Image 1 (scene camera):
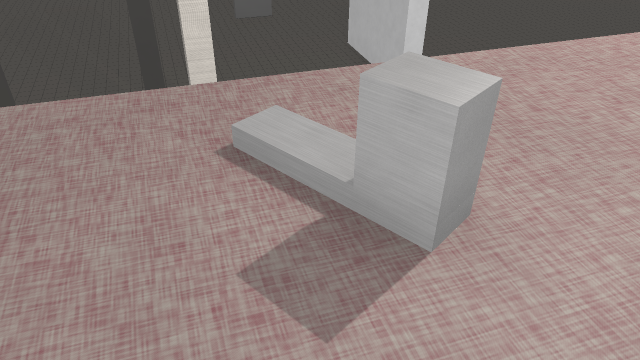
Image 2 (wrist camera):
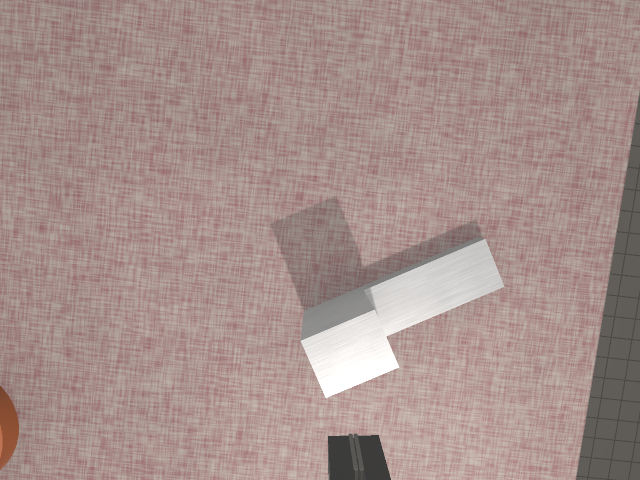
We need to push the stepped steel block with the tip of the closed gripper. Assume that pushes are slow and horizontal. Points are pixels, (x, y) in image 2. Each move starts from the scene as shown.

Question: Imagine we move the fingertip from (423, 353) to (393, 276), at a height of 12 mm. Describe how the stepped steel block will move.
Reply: It slides, and turns counterclockwise by about 40° (seen from above).

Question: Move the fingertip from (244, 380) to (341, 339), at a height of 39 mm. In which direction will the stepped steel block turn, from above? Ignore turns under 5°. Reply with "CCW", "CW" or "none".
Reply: none

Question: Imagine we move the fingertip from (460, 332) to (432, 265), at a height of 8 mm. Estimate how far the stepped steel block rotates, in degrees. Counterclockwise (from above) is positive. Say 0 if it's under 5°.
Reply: 28
